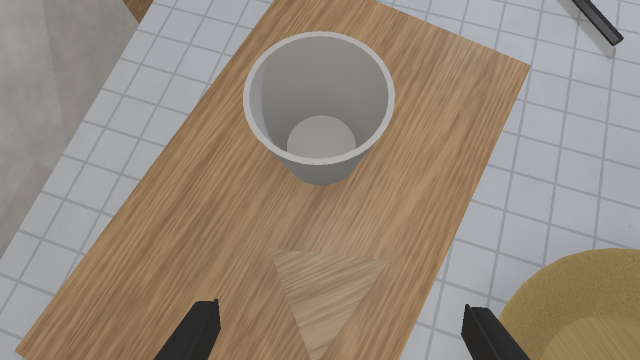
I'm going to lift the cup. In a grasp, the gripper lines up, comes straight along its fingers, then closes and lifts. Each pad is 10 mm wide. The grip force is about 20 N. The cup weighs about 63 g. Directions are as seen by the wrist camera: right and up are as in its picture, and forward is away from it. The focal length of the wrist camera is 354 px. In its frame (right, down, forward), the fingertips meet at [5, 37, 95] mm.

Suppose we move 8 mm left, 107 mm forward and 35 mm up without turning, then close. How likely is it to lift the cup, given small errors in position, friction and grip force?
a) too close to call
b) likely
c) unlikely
c
